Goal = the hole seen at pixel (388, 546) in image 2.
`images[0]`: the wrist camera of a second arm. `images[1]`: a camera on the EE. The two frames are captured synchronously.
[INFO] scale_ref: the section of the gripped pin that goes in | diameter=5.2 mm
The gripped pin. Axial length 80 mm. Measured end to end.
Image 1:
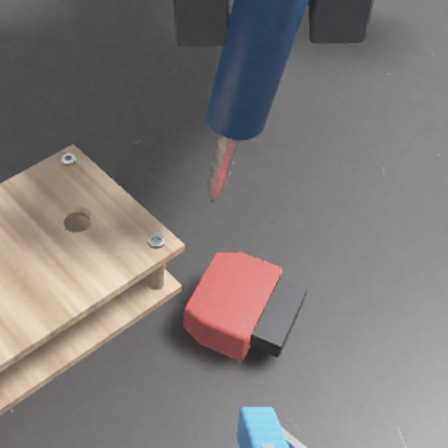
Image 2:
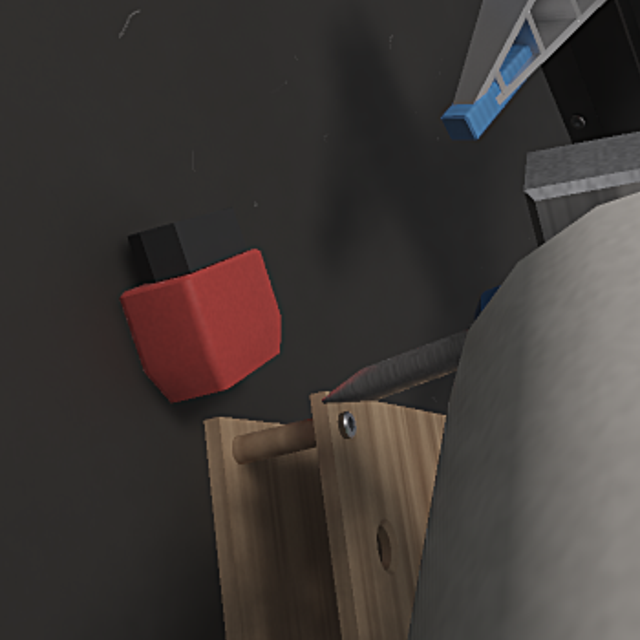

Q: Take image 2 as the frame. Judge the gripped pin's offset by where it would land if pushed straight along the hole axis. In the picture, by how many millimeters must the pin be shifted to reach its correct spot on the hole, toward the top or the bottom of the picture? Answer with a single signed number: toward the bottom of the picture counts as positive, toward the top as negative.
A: +25 mm
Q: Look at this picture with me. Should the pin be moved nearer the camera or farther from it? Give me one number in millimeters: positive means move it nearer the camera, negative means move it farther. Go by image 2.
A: -28 mm
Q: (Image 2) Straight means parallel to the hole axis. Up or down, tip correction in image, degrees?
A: Up 6°
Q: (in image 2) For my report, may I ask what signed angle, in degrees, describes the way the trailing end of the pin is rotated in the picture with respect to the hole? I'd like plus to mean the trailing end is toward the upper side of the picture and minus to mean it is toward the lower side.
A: +6°
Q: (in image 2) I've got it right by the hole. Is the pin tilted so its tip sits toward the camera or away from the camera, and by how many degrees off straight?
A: Tip away from the camera, 3°
